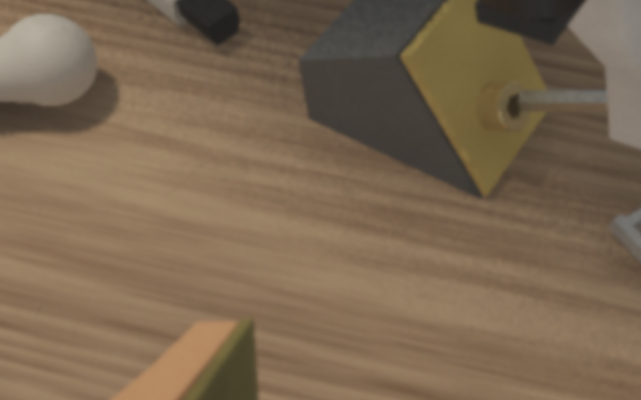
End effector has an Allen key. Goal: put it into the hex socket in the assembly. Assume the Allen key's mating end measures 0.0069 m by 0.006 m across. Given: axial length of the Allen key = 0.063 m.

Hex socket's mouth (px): [515, 107]

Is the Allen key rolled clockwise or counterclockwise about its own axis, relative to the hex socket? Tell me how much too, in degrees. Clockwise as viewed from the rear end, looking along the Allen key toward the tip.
Can't tell exactly from this view: probably between 18 degrees clockwise and 16 degrees counterclockwise. I'd look again from closer, or from another side.
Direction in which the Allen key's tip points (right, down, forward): [-0.77, -0.07, 0.63]
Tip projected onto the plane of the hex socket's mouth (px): [520, 100]

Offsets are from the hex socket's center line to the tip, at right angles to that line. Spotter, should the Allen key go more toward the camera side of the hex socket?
Yes

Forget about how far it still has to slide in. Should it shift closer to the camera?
Yes
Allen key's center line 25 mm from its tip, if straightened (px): [589, 100]
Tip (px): [523, 100]

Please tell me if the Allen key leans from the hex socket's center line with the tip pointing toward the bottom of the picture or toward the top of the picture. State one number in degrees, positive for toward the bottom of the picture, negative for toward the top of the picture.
0
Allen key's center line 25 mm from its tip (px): [589, 100]
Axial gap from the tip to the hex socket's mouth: 1.3 mm
